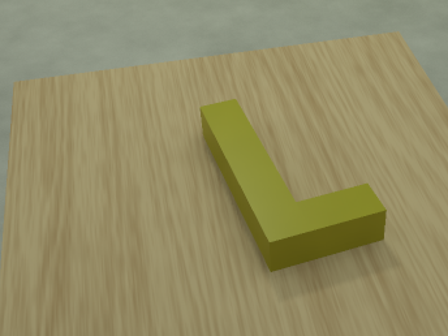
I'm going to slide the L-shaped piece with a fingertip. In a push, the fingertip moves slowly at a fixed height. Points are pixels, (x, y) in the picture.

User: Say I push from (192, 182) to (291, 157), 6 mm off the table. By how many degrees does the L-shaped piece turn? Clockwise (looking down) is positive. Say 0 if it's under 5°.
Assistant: 35
